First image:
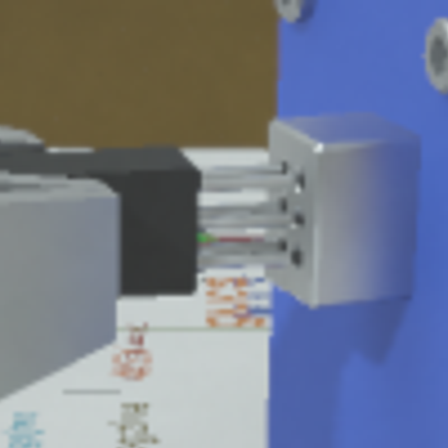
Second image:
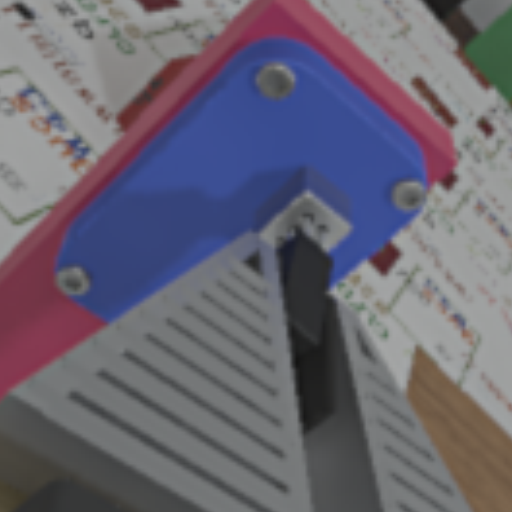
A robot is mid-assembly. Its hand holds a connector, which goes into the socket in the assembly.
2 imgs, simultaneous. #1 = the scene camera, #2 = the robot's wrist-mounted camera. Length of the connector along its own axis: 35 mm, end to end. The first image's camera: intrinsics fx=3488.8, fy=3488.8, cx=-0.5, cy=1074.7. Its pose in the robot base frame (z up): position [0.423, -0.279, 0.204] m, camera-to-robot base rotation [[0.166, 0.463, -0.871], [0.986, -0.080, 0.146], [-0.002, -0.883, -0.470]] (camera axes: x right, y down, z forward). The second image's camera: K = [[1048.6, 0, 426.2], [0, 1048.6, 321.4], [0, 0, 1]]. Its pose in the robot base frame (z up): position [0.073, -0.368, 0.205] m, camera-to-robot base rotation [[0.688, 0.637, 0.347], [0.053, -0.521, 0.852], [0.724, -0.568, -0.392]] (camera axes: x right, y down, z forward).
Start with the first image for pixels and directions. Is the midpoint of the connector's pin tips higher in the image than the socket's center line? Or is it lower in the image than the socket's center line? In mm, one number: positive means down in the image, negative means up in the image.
0
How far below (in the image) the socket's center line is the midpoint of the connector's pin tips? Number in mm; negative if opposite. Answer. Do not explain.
0
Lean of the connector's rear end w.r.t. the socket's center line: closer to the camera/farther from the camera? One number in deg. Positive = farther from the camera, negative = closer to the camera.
8
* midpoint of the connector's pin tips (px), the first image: (284,214)
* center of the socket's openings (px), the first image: (290,214)
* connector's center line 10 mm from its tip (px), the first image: (178,220)
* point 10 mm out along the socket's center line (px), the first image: (188,224)
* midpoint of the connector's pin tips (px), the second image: (300,237)
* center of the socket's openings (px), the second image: (301,236)
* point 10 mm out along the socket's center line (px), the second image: (300,269)
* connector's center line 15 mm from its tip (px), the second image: (290,280)
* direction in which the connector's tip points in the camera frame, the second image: [0.02, -0.55, 0.84]
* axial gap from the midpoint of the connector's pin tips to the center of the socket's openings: 0 mm
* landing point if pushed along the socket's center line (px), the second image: (301,235)
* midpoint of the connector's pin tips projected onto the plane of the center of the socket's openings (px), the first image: (289,213)
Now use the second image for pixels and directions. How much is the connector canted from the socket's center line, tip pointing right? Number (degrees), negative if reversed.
6
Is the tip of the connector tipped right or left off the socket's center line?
right
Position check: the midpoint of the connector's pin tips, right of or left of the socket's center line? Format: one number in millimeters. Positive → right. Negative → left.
0
